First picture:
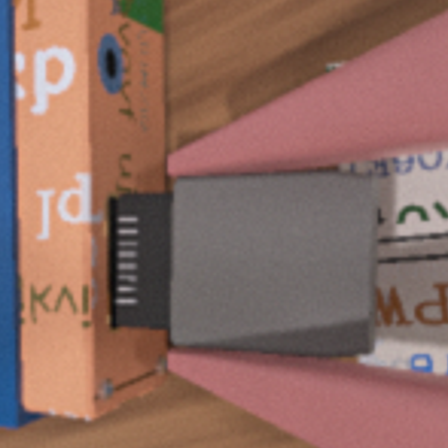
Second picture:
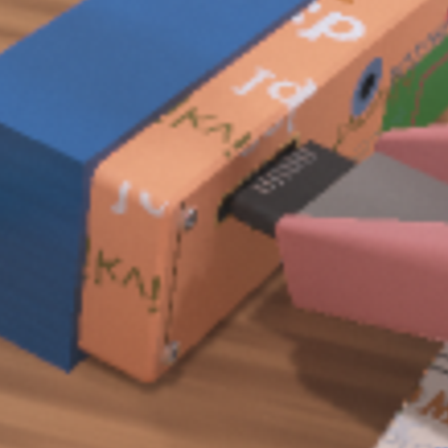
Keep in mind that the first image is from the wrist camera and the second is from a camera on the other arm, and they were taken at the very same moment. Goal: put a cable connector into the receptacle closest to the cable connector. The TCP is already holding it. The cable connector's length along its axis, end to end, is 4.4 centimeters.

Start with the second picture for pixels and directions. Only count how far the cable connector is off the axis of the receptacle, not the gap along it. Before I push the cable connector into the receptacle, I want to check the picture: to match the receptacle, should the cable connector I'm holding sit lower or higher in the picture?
lower
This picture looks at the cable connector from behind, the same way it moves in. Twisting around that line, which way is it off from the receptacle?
Clockwise.
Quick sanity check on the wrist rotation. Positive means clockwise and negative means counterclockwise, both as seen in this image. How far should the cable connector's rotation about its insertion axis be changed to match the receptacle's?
-3°
